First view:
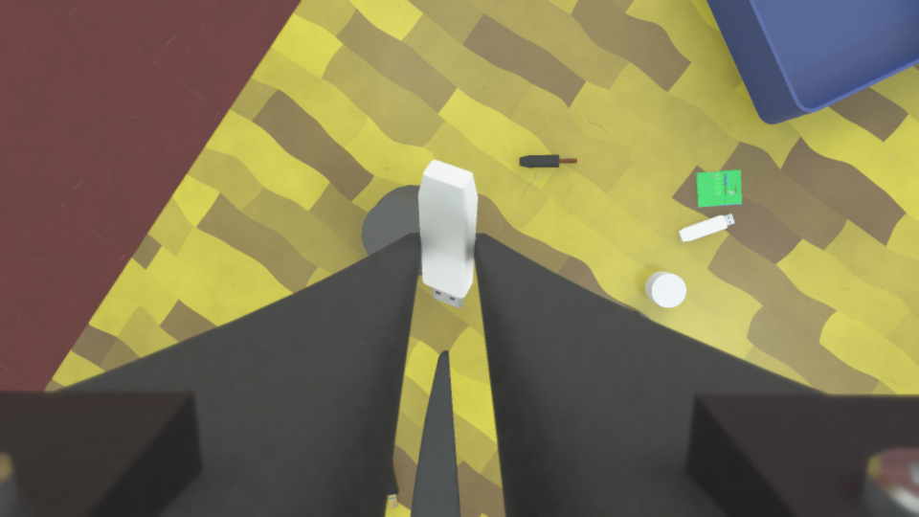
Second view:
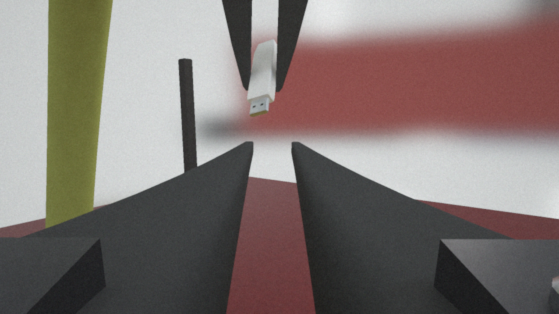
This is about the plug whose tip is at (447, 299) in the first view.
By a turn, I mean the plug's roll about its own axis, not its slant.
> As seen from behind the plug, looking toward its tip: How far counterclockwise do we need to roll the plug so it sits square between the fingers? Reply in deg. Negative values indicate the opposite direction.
25

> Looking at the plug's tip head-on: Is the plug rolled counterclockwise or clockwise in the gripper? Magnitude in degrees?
counterclockwise, 25 deg

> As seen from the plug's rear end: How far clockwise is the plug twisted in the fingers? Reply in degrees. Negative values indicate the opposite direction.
25

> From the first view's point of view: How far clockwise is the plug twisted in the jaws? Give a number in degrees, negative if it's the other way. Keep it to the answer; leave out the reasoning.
25
